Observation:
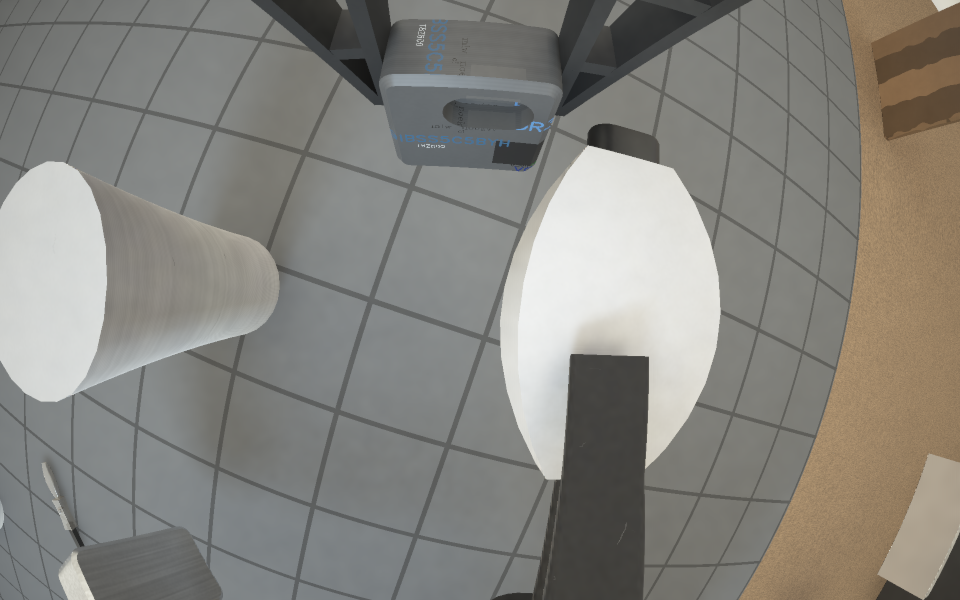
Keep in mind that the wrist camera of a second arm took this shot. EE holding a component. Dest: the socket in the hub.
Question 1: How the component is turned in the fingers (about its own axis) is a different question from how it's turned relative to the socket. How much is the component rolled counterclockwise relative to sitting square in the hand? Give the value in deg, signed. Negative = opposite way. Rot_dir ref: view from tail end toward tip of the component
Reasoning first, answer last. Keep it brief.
Across its tip, its midline runs from [591, 127] to [655, 145]
Square in the fingers, that would run from [589, 132] to [658, 141]
So it's rolled about 18° clockwise
Final answer: -18
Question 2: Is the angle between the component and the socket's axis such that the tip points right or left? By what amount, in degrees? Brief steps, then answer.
Tip at [624, 136]
30 mm back along its center line: [614, 285]
If it were straight, that would be at [634, 284]
The difference has a component of 18.1 px left
At about 5.37 px/mm, that's 18.1 / 5.37 = 3.4 mm
Its tail end leans asin(3.4 / 30) = 7° that way, so its tip points right
Final answer: Right, 7°
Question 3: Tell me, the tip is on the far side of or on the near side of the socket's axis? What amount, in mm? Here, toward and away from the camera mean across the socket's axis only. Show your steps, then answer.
Tip at [624, 136], socket at [488, 114]
Gap along the axis ≈ 1.0 mm
Pushed straight in, it lands at [623, 132]
Its miss has a component of 20.4 px to the far side
Scale that way ≈ 2.8 px/mm
Offset = 20.4 / 2.8 = 7.3 mm
Final answer: Far side, 7.3 mm
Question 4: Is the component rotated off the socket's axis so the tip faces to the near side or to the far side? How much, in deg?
Near side, 6°
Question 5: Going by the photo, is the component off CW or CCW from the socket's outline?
It's off 4° CW.
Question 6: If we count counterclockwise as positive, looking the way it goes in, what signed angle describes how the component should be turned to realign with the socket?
4°
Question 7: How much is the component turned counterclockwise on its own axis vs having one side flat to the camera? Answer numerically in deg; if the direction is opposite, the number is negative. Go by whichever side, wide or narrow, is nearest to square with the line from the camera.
-25
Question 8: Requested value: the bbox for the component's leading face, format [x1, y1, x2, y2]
[589, 123, 657, 148]
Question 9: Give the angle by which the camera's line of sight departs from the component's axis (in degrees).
64°
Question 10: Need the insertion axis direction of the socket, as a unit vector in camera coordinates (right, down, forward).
[0.04, -0.99, 0.15]
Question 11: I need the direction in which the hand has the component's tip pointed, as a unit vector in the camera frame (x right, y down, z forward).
[0.13, -0.99, 0.03]
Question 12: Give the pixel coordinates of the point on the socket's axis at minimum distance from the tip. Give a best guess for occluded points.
[488, 119]
